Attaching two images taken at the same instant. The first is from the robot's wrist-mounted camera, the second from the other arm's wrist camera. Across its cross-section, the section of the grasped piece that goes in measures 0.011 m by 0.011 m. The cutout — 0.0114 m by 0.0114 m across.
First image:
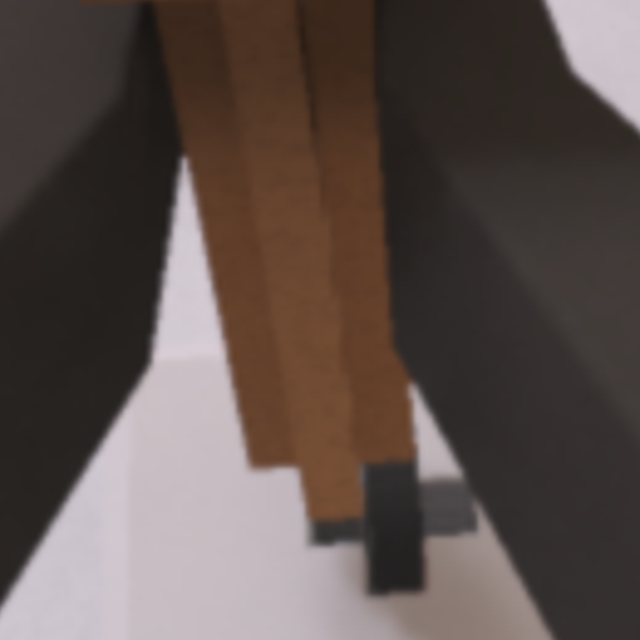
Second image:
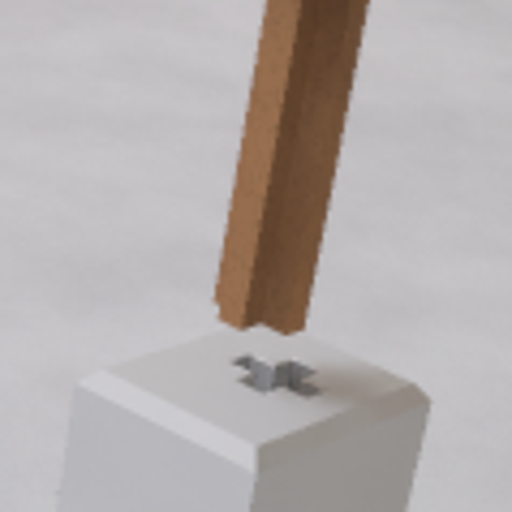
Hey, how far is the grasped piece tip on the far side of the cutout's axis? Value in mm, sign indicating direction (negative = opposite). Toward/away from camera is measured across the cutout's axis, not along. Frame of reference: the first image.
2.2

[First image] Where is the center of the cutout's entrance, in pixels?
(392, 510)

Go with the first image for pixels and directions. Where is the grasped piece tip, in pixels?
(331, 439)

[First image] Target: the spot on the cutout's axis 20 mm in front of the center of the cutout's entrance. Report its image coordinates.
(378, 381)

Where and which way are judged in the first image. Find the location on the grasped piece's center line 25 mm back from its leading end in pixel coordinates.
(306, 260)

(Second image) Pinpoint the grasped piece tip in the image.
(258, 316)

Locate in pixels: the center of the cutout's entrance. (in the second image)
(278, 375)

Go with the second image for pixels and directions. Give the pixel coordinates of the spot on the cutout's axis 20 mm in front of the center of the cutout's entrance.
(309, 218)

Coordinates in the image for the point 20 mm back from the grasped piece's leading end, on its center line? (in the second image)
(288, 153)

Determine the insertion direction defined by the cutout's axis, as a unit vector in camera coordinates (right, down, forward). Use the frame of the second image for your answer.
[-0.18, 0.88, 0.45]

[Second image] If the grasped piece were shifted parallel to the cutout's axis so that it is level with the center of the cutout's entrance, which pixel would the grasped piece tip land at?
(247, 375)

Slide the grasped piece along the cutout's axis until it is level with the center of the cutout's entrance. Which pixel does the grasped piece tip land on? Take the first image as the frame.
(338, 487)
